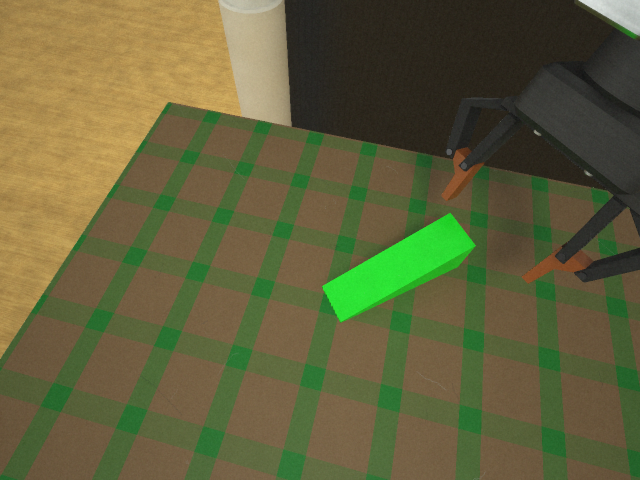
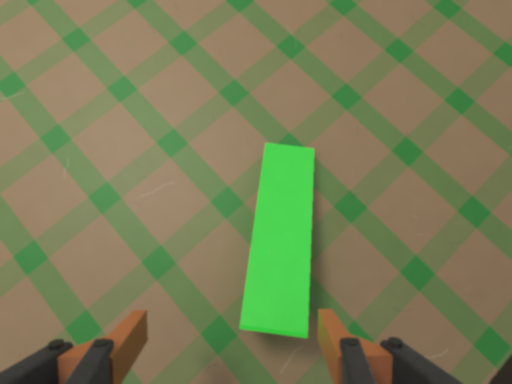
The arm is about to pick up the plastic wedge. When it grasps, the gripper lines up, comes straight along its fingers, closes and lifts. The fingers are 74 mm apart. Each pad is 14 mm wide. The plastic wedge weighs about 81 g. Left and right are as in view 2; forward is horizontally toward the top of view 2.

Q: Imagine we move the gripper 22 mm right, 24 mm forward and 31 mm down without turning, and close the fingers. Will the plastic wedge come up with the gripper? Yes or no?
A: No

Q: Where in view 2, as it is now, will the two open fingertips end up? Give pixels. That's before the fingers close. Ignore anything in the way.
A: (209, 269) and (345, 269)

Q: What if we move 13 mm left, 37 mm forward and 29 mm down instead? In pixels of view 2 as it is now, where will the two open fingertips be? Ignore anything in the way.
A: (145, 246) and (281, 246)

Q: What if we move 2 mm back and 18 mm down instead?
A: (158, 325) and (311, 324)

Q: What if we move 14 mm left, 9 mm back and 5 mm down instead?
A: (117, 347) and (285, 346)

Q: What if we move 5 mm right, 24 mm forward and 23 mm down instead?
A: (175, 270) and (317, 270)

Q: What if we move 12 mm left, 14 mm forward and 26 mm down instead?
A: (142, 290) and (284, 290)

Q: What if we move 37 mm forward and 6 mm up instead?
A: (149, 237) and (316, 236)

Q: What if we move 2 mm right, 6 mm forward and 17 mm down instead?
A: (163, 307) and (315, 306)
